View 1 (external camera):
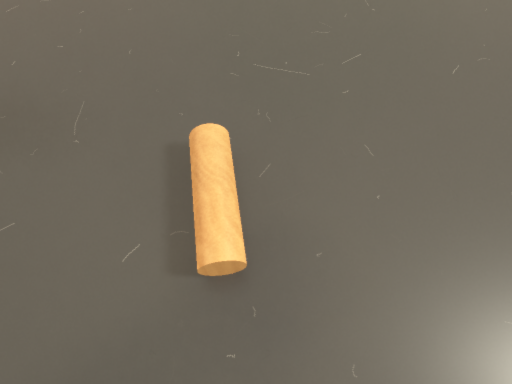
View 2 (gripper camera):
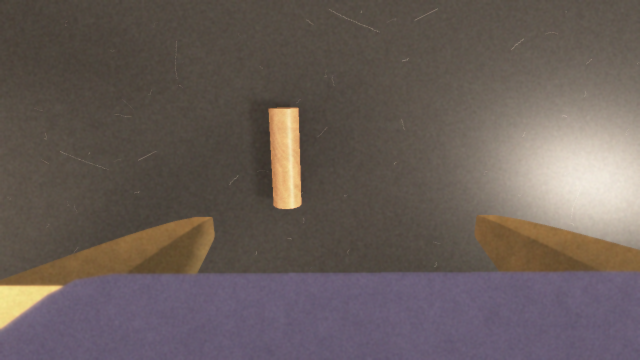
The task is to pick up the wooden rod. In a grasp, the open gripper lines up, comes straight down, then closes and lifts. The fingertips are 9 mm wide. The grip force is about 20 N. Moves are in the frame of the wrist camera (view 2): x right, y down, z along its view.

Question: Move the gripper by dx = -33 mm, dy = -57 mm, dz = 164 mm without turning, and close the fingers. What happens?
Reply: It's held firmly, and lifts cleanly.

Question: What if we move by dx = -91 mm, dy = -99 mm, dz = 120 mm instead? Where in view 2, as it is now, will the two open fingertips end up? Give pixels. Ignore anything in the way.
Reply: (145, 74) and (282, 73)

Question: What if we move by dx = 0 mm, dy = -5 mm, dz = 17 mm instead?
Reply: (225, 211) and (457, 210)

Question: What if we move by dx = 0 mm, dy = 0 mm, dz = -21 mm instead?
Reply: (193, 235) and (504, 233)
